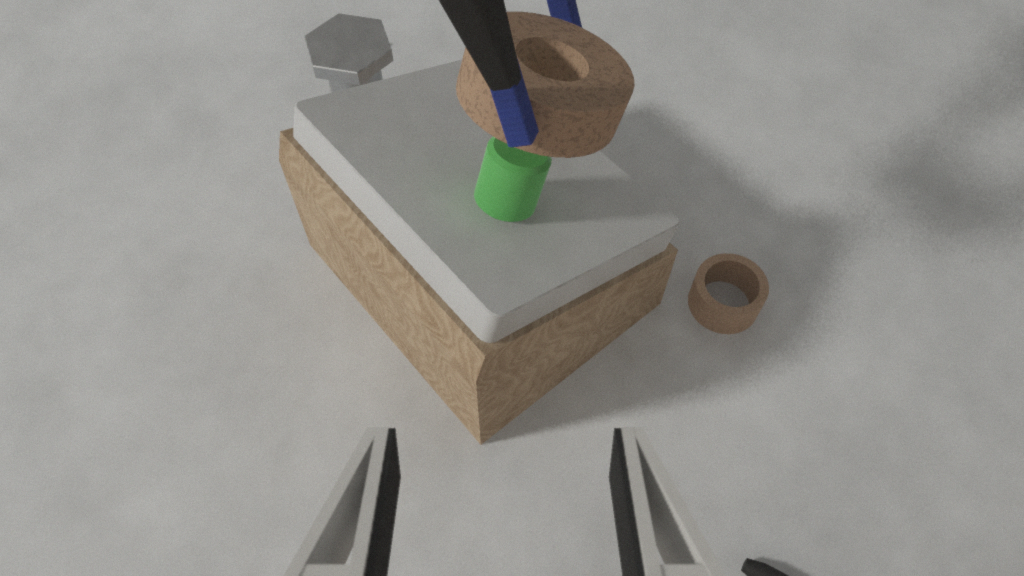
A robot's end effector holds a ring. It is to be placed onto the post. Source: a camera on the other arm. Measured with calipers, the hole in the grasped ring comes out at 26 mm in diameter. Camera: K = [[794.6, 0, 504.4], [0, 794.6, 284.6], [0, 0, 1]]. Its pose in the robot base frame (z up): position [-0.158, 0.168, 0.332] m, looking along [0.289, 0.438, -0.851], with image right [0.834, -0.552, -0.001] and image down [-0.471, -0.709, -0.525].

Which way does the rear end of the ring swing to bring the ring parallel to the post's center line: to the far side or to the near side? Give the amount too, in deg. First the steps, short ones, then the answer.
Leading end at [536, 104]
10 mm back along its center line: [545, 80]
If it were straight, that would be at [544, 80]
The difference has a component of 0.2 px to the far side
At about 1.52 px/mm, that's 0.2 / 1.52 = 0.1 mm
Its rear end leans asin(0.1 / 10) = 1° that way, so its leading end points to the near side
Answer: 1° to the near side

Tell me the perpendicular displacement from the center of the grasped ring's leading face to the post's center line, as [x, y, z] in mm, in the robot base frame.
[-1.5, -0.6, 0.5]

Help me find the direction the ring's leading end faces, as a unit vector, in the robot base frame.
[-0.32, -0.02, -0.95]

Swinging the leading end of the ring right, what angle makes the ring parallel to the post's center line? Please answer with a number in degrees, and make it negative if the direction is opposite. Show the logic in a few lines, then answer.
Leading end at [536, 104]
10 mm back along its center line: [545, 80]
If it were straight, that would be at [544, 80]
The difference has a component of 0.6 px right
At about 2.89 px/mm, that's 0.6 / 2.89 = 0.2 mm
Its rear end leans asin(0.2 / 10) = 1° that way, so its leading end points left
Answer: 1

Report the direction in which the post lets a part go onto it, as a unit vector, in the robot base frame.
[-0.30, -0.03, -0.95]

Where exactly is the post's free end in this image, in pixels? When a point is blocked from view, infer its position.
[520, 149]

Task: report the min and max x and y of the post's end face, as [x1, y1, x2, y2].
[493, 131, 547, 167]

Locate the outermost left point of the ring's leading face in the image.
[458, 77]

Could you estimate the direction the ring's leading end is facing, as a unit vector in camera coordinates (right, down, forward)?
[-0.26, 0.67, 0.70]

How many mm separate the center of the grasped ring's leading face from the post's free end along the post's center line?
19.2 mm

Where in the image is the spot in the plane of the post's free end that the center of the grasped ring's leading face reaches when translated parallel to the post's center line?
[523, 147]
